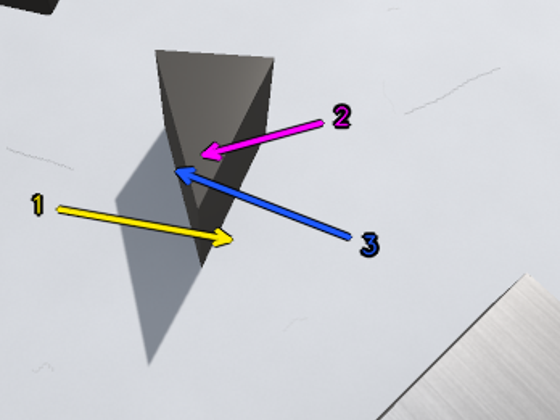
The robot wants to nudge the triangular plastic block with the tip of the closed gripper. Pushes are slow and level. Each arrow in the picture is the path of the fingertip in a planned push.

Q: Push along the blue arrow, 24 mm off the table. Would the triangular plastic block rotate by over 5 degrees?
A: Yes.
